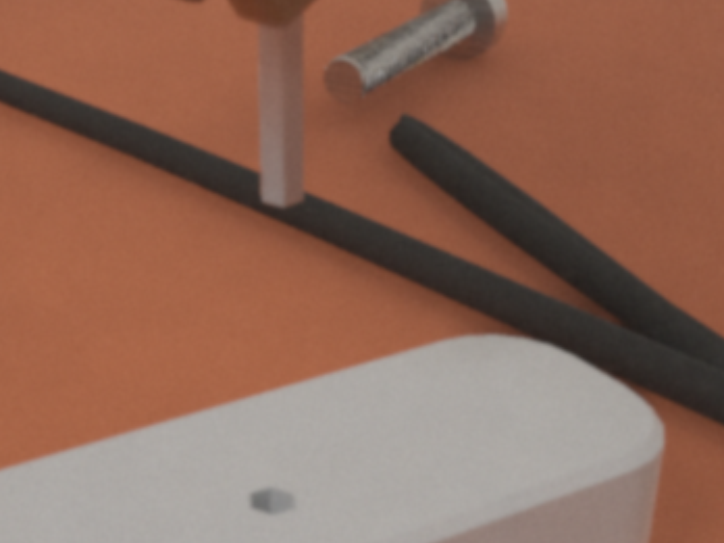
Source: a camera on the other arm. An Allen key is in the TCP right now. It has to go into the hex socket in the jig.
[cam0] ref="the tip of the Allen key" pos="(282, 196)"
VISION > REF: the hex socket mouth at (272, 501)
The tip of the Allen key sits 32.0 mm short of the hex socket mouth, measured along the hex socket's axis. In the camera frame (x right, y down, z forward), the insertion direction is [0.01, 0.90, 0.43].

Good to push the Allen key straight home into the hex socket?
No. Swing the Allen key's top 2 degrees right and 8 degrees away from the camera, pivoting on its leading end. Then slide it straight in.
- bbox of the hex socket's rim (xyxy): [250, 487, 294, 514]
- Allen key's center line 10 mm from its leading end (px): (281, 95)
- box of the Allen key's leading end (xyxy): [261, 185, 303, 208]
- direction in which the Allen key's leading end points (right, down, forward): [0.06, 0.84, 0.55]
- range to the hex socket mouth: 15.4 cm
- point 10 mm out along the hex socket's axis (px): (275, 412)
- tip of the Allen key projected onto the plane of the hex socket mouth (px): (272, 501)
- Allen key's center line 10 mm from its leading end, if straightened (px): (285, 88)
